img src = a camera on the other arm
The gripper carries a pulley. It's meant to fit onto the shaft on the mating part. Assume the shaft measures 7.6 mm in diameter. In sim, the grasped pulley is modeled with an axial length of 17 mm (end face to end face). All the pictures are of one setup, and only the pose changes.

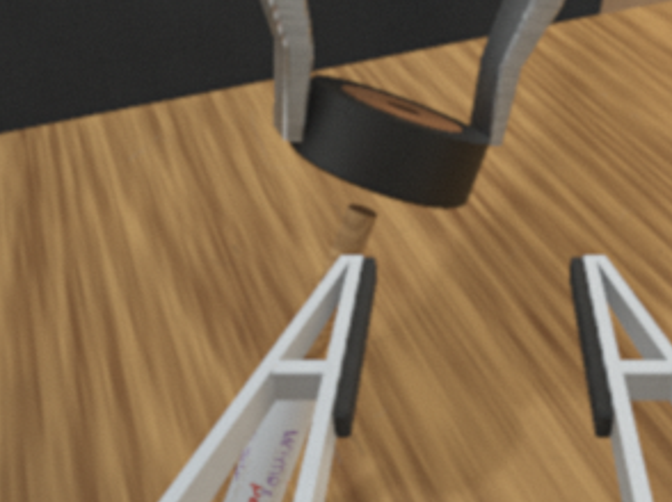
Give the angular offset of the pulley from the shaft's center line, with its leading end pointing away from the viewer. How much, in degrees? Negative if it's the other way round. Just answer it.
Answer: 0
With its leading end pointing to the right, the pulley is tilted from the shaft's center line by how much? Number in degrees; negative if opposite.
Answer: 0
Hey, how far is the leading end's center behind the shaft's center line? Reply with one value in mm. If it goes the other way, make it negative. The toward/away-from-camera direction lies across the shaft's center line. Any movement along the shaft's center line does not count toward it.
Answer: 6
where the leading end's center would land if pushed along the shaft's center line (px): (366, 204)
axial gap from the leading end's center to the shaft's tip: 9 mm

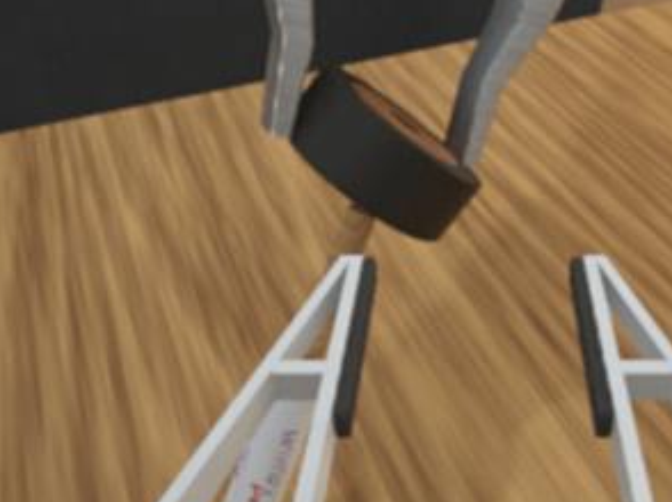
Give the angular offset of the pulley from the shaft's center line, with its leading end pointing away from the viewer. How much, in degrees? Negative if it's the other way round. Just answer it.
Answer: -1
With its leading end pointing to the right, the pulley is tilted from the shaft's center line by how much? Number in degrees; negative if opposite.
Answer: -18
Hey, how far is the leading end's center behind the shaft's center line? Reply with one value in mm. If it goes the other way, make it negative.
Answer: -3
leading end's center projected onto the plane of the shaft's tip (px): (349, 209)
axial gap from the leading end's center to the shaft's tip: 8 mm

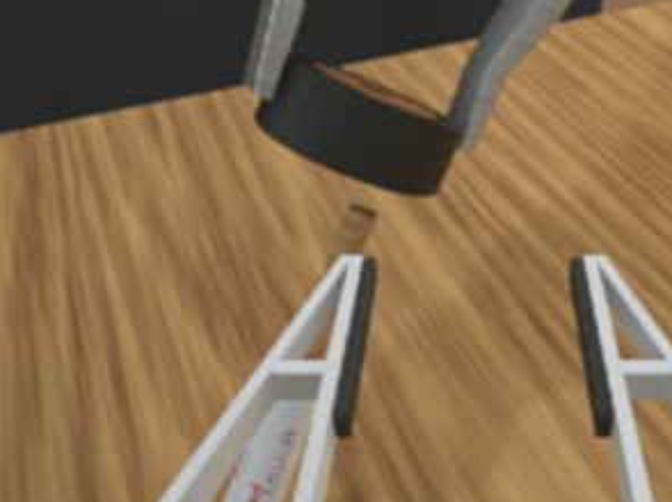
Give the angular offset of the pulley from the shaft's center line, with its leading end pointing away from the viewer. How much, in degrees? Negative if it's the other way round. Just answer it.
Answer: -2
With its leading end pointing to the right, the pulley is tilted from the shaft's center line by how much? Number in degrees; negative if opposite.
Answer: -3
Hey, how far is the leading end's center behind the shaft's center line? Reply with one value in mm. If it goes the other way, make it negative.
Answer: -2
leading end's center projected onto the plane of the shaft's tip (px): (329, 200)
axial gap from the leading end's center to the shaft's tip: 12 mm

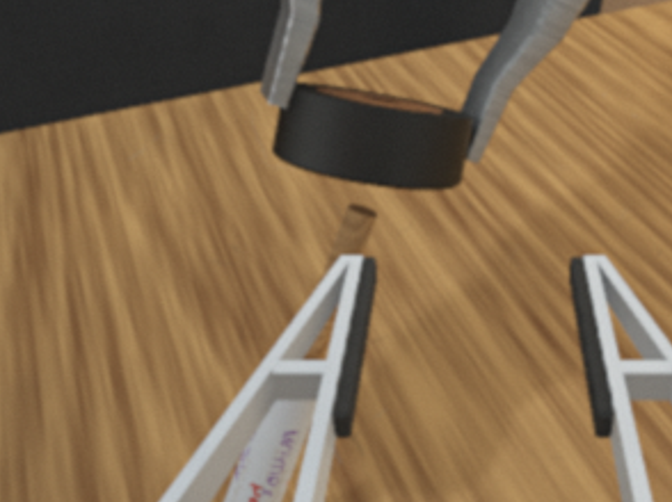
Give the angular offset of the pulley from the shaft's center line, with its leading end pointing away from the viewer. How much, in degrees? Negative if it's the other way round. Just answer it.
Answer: -3
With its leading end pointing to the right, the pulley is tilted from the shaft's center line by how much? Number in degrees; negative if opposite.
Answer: 10
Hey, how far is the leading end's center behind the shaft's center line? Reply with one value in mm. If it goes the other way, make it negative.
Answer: 4
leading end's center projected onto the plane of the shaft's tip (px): (354, 202)
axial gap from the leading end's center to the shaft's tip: 9 mm

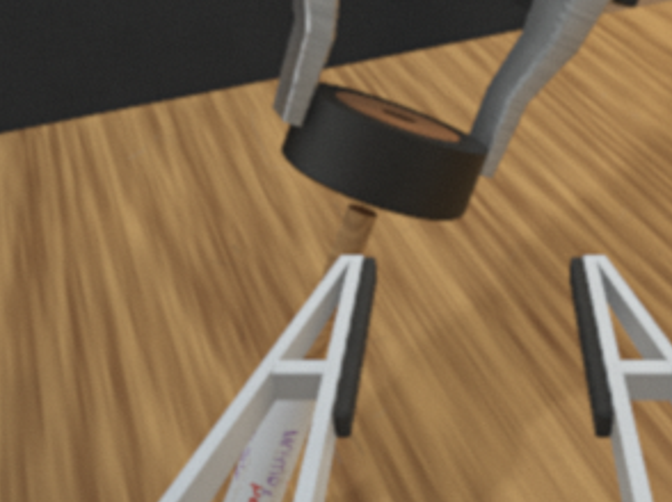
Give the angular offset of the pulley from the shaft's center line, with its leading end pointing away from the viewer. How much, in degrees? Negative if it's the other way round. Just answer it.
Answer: 0
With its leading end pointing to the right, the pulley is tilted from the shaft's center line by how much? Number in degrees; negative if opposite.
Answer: 0
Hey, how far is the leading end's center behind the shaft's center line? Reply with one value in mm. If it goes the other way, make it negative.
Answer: 0
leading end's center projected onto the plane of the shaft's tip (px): (362, 210)
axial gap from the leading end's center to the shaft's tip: 8 mm

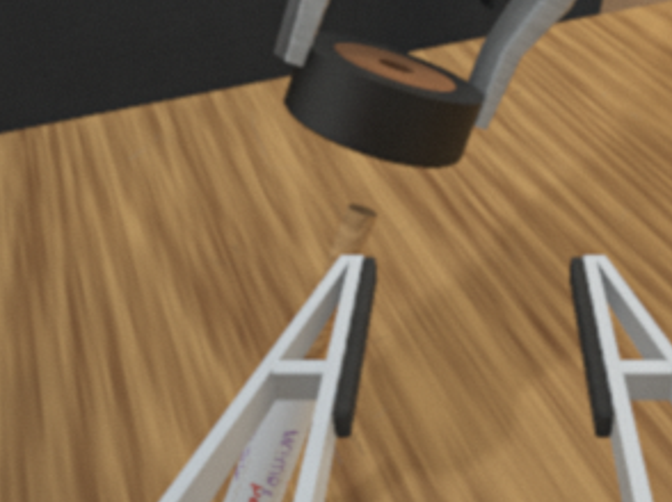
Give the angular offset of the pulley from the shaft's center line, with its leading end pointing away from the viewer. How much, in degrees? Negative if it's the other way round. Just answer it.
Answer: 7
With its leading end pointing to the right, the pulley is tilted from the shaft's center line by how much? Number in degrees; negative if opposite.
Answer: 1
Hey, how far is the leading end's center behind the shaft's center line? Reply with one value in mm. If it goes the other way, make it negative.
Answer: 9
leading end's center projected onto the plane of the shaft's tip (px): (349, 195)
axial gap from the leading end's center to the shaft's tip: 18 mm

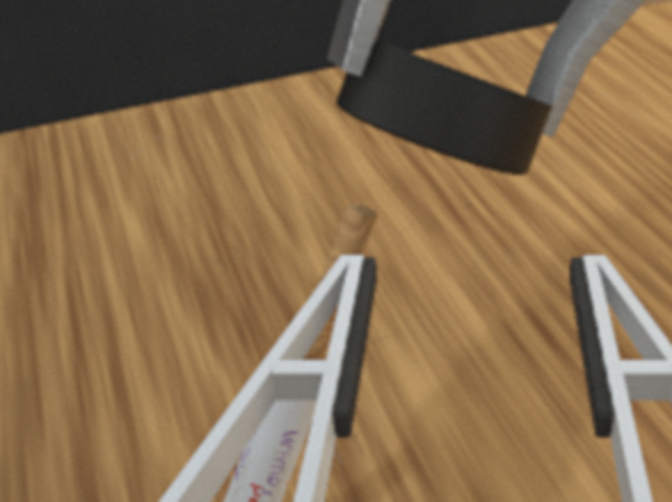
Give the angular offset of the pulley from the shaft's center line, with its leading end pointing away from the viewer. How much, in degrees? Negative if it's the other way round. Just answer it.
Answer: -3
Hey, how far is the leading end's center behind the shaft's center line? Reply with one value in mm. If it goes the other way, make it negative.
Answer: -8
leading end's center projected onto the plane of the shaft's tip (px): (395, 232)
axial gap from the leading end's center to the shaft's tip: 23 mm

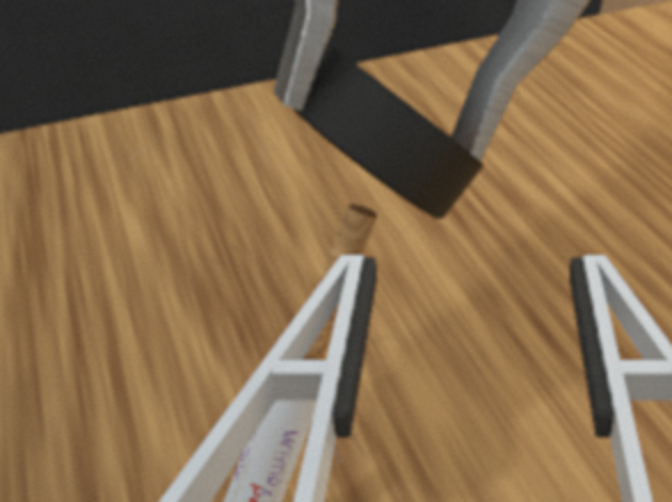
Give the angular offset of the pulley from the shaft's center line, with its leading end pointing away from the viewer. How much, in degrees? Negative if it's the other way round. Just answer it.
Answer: -8
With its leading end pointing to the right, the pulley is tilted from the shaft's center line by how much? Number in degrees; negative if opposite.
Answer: -18
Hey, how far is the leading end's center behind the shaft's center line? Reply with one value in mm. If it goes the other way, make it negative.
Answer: 2
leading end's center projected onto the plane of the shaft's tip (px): (350, 203)
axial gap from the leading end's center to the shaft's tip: 11 mm
